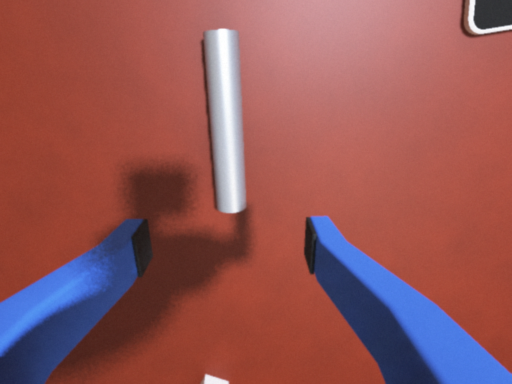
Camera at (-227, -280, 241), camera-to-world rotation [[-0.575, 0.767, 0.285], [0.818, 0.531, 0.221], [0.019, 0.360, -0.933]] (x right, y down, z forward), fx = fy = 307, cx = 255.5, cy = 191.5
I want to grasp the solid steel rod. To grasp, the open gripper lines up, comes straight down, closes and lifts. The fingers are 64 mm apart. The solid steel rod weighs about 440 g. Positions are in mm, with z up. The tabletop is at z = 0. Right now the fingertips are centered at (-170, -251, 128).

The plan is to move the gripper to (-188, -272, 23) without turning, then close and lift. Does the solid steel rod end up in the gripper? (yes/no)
no
